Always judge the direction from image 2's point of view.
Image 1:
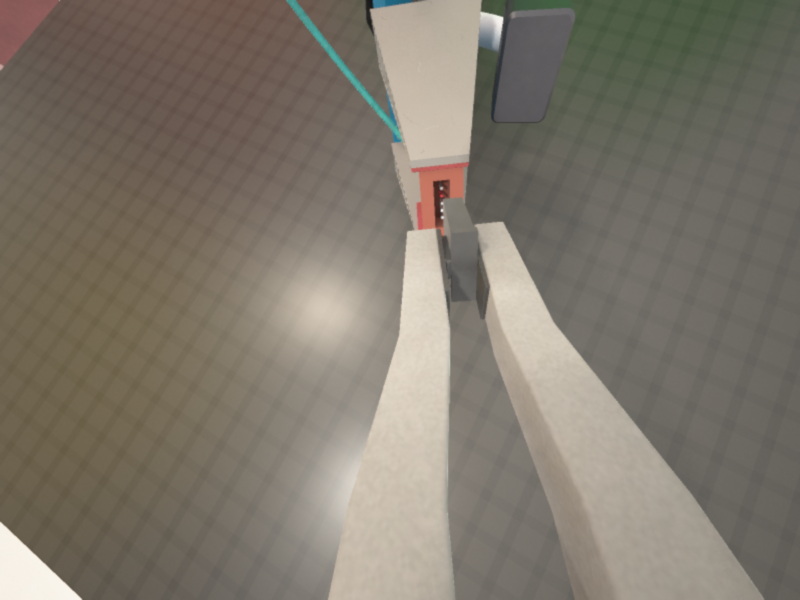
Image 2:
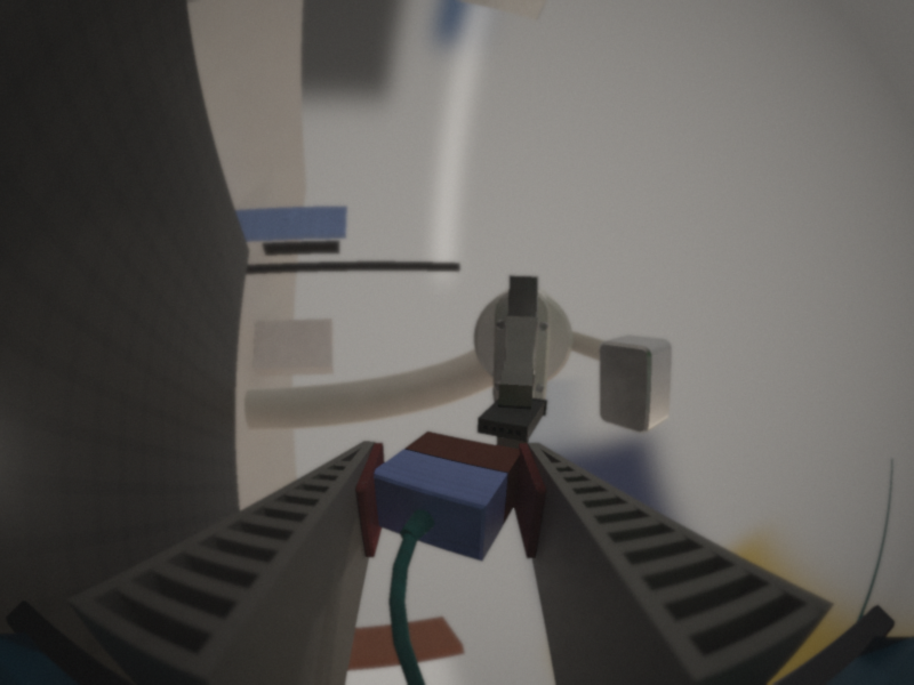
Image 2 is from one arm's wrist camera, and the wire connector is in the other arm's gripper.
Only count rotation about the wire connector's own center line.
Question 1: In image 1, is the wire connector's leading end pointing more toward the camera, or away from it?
Away
